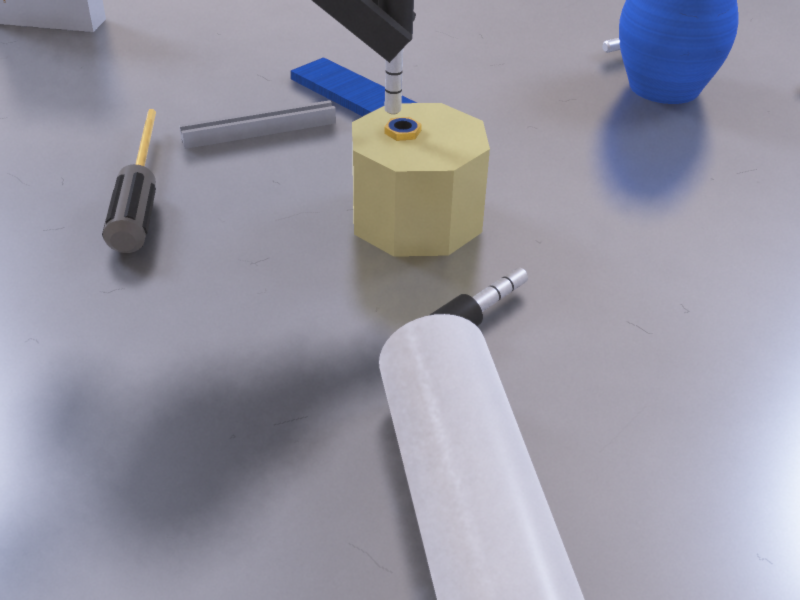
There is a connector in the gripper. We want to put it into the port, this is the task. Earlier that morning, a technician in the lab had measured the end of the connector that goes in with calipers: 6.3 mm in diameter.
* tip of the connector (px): (392, 111)
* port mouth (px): (402, 125)
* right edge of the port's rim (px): (412, 125)
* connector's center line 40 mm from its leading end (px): (395, 10)
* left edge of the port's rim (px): (393, 125)
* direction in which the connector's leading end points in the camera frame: [-0.03, 0.77, 0.64]

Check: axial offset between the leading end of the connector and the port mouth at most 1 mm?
no
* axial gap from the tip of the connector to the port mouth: 6.2 mm
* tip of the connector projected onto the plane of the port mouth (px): (392, 126)

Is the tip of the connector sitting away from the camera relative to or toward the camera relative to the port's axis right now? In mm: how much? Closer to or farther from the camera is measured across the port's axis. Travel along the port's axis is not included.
toward, 0.7 mm

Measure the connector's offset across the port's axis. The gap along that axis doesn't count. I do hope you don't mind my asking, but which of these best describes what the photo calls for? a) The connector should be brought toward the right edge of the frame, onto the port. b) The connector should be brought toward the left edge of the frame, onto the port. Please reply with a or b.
a

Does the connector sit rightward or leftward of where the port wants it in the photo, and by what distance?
Leftward, 4.0 mm

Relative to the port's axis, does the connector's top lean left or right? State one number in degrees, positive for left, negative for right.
-1
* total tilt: 1°
